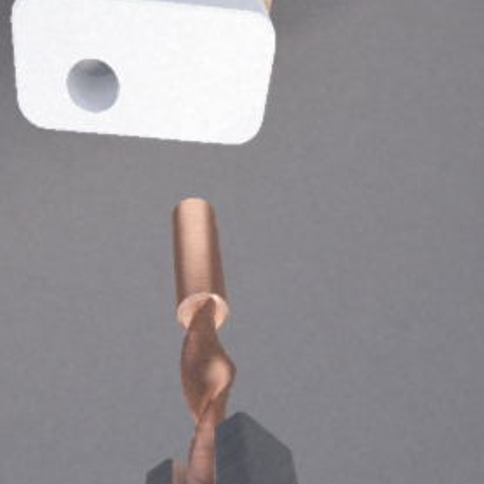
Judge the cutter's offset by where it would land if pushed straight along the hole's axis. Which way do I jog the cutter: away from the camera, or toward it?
toward
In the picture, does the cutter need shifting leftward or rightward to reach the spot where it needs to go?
It needs shifting leftward.
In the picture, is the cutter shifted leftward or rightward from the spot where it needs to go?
It's shifted rightward.
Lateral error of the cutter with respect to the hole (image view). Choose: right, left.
Right
